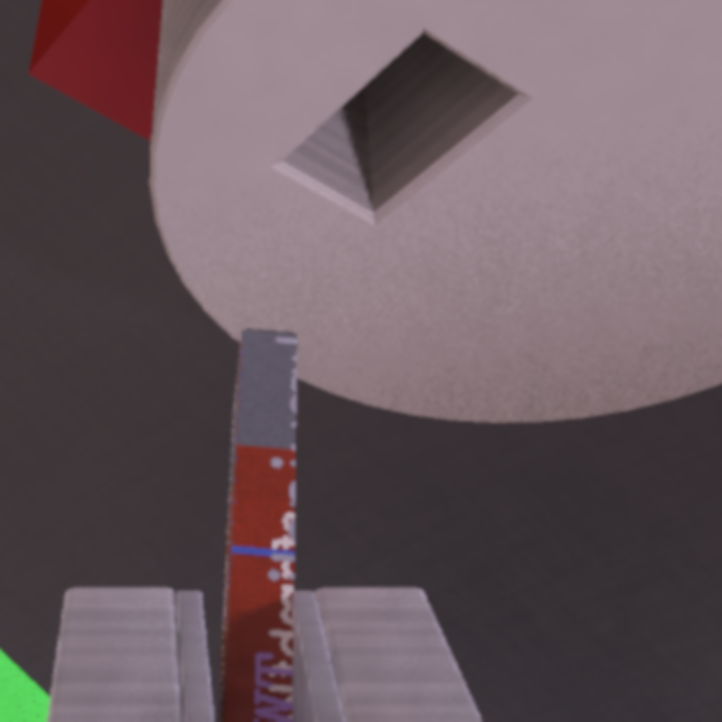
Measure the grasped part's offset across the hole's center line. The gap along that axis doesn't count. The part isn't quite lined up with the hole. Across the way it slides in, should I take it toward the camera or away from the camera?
toward
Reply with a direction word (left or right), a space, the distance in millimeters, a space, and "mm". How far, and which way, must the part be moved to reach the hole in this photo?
right 15 mm
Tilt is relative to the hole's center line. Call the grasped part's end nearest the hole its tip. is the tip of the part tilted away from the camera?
no
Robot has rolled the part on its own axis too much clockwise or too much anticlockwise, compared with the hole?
anticlockwise
